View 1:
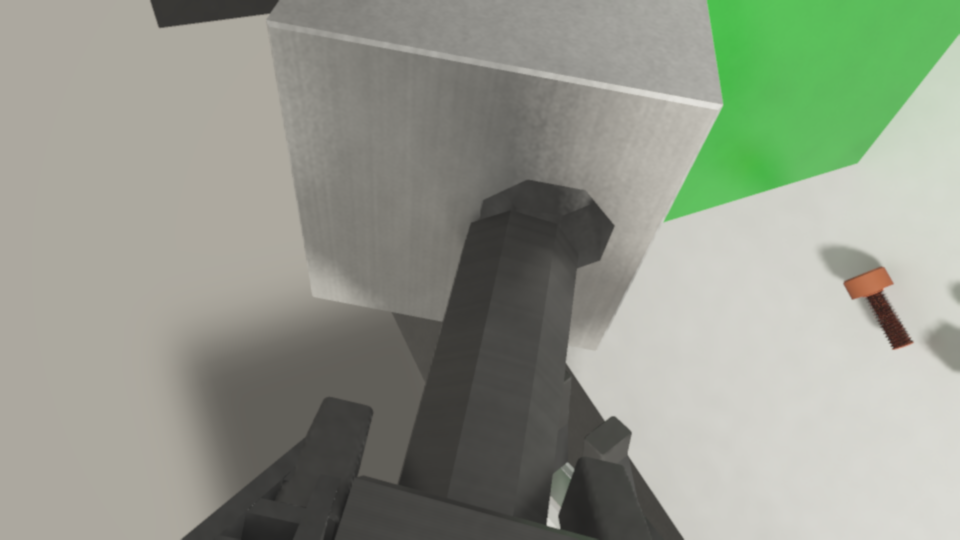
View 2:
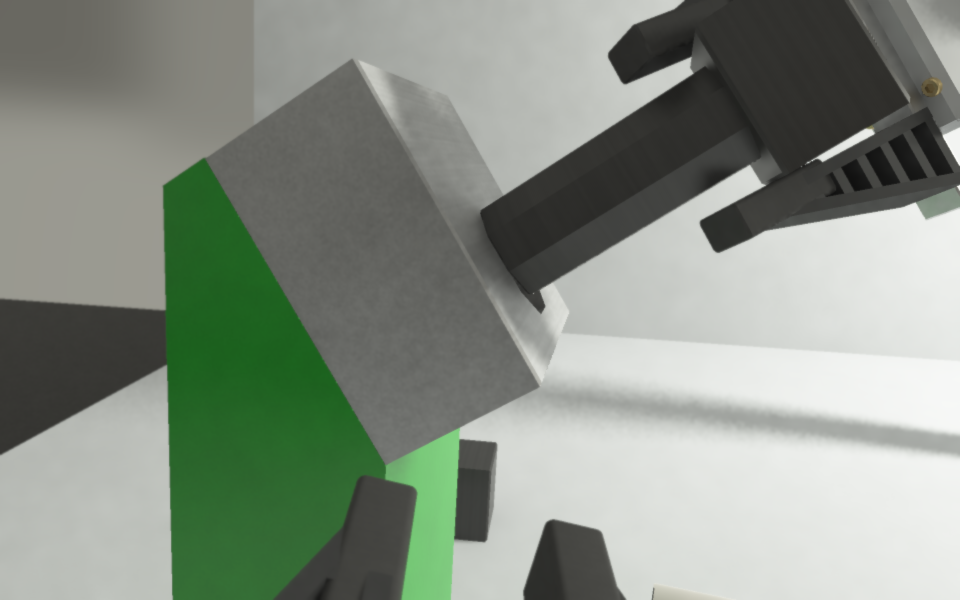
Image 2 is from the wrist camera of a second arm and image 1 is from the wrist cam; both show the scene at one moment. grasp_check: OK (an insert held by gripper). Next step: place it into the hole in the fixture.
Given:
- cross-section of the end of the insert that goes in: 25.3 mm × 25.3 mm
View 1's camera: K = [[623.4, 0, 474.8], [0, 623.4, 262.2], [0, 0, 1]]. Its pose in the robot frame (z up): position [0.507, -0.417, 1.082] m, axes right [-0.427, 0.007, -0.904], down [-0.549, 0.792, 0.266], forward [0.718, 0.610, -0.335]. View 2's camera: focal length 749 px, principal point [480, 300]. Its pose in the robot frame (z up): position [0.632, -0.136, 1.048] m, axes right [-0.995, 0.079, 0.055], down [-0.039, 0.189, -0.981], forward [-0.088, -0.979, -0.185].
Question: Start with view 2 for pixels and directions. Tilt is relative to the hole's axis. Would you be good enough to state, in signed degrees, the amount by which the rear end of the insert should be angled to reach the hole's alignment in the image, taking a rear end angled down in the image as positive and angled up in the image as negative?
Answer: +2°
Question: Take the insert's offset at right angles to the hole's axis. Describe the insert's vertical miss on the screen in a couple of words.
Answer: Too far up
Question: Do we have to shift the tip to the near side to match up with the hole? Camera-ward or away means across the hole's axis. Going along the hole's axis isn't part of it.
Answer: no
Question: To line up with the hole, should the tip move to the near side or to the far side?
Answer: far side
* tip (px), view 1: [519, 250]
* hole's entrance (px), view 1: [542, 231]
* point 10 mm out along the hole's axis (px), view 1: [538, 266]
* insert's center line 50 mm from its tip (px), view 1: [478, 456]
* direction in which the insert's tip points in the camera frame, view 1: [0.19, -0.75, 0.63]
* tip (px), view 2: [507, 253]
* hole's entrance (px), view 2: [517, 264]
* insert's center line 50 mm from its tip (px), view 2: [677, 148]
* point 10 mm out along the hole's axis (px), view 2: [549, 246]
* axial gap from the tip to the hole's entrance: 1 mm
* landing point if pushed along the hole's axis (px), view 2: [505, 254]
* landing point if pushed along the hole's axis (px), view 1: [519, 248]
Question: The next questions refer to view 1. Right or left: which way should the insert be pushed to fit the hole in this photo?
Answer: It should be pushed to the right.
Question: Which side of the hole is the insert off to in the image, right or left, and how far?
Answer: Left, 5 mm
